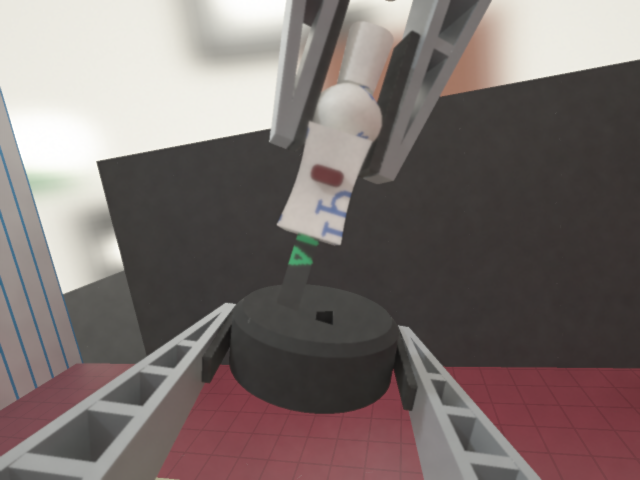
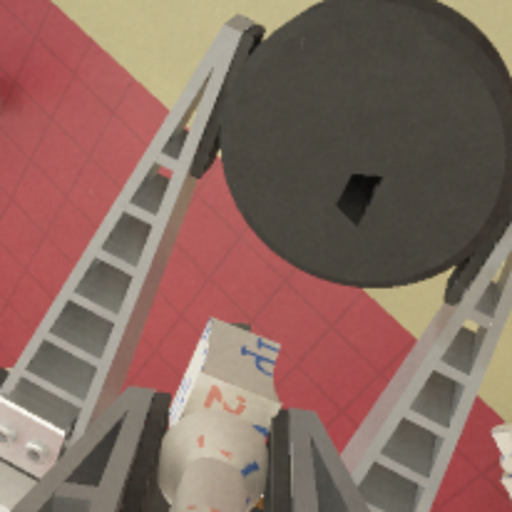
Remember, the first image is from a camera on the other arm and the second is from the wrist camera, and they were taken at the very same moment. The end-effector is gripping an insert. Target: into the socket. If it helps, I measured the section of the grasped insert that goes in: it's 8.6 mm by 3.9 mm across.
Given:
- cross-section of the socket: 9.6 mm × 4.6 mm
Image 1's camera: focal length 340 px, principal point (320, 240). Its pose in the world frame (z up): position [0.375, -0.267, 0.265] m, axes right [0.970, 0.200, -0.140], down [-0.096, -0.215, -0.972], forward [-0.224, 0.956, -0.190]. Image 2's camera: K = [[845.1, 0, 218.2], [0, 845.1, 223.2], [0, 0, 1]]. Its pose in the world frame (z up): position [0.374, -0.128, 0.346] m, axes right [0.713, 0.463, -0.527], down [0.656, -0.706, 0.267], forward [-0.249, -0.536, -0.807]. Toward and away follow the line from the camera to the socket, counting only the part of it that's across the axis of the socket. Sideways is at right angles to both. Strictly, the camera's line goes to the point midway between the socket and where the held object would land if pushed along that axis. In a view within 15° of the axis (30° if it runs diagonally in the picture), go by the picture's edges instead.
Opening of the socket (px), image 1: (324, 316)
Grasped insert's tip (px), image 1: (288, 303)
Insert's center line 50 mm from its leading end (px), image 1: (368, 45)
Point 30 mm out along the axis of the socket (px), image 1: (339, 203)
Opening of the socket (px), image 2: (357, 195)
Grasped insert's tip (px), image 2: (228, 341)
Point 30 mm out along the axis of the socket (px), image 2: (319, 278)
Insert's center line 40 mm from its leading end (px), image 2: (209, 488)
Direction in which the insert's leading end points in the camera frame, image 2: [0.06, -0.27, 0.96]
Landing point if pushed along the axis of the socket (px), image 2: (249, 305)
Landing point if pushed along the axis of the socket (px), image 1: (281, 365)
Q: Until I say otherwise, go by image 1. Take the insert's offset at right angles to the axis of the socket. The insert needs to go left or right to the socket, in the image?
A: Right
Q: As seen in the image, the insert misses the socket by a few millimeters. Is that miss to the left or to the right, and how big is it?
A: To the left, 8.1 mm
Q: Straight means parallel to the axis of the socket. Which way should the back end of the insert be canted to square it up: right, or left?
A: It should be canted left.
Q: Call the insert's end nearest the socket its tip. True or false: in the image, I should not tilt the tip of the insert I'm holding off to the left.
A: True
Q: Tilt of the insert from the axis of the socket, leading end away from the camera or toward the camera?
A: Toward
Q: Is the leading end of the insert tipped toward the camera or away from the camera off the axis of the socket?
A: Toward
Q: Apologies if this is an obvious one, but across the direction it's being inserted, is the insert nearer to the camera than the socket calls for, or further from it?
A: nearer
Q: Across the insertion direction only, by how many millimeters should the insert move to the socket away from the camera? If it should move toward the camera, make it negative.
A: +26.4 mm
